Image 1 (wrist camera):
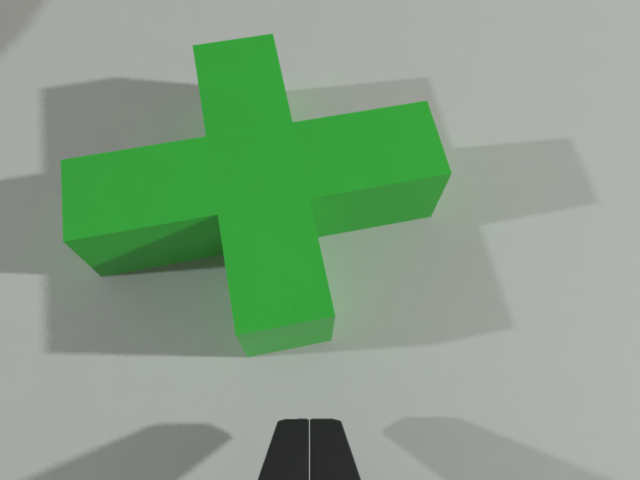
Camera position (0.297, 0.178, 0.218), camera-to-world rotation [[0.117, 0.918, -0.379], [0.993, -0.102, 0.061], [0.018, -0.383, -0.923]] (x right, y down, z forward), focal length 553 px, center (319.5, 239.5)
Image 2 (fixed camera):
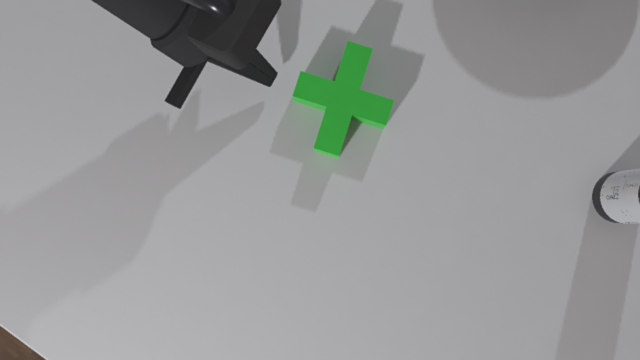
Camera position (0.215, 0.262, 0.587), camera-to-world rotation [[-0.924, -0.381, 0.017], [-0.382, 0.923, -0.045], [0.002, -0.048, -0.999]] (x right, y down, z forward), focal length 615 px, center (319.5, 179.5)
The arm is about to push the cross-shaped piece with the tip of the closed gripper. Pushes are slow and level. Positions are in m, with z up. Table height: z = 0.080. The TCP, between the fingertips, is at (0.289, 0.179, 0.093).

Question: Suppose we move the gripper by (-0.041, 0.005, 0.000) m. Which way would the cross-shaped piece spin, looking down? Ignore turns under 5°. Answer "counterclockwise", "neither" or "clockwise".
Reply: counterclockwise
